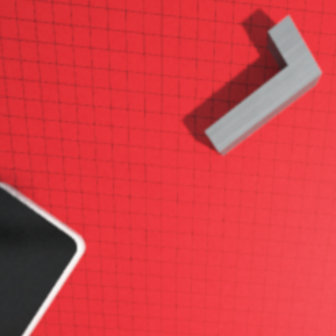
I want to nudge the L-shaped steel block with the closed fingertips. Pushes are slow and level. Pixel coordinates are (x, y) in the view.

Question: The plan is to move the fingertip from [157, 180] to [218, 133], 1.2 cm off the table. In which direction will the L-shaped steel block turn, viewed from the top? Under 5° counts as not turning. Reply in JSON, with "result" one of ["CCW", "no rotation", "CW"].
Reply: {"result": "no rotation"}
